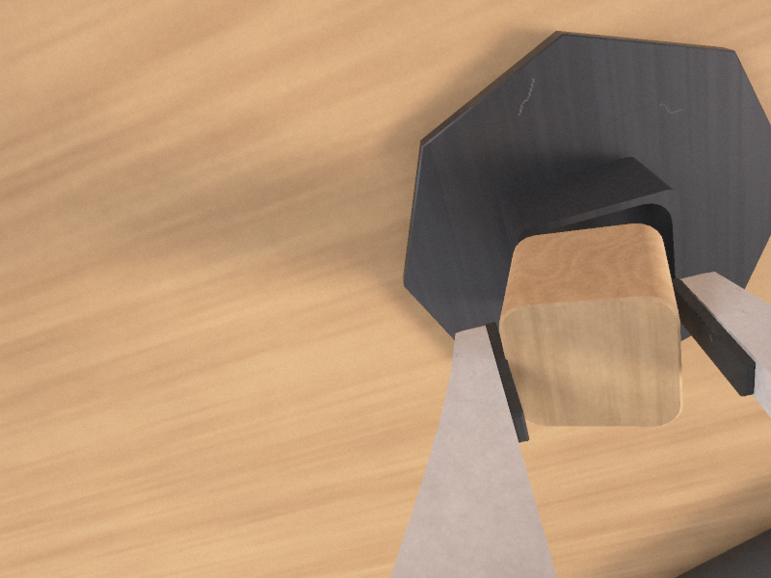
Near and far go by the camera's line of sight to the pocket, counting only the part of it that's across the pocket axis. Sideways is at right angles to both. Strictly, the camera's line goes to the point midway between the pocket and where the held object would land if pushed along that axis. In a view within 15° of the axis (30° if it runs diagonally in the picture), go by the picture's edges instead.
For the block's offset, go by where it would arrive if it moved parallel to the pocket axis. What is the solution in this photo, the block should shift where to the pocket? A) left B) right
B
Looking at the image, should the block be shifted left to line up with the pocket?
No
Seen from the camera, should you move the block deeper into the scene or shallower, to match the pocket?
Deeper
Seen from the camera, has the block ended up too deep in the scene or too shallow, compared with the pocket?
Too shallow
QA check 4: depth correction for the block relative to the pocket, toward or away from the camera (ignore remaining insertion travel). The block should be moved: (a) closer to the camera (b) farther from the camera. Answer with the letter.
b
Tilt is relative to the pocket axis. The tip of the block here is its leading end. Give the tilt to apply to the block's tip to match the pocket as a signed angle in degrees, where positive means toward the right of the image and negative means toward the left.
-16°
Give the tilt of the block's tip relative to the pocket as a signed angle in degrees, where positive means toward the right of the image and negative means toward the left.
+16°
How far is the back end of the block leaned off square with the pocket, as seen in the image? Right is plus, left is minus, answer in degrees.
-16°
